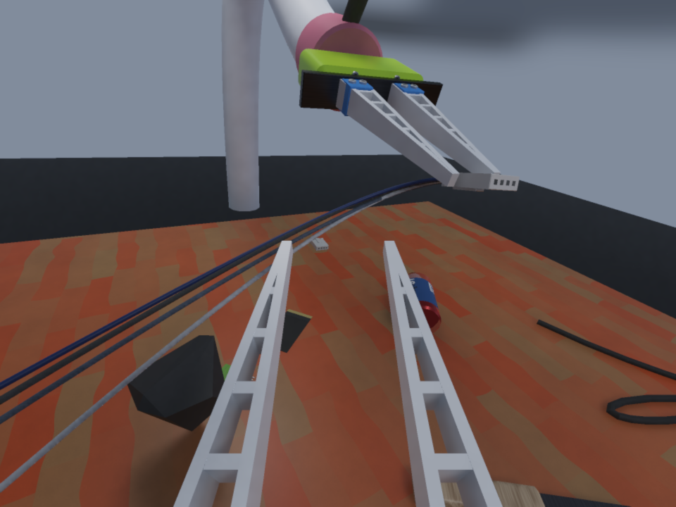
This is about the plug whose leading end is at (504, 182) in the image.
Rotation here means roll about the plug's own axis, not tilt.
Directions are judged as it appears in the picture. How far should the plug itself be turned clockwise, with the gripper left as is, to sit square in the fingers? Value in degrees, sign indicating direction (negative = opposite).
-5

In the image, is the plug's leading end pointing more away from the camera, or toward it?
Toward

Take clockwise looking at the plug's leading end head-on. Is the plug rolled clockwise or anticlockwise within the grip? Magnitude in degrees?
Clockwise, 5°

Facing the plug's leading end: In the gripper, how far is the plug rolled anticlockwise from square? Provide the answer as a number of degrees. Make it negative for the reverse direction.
-5
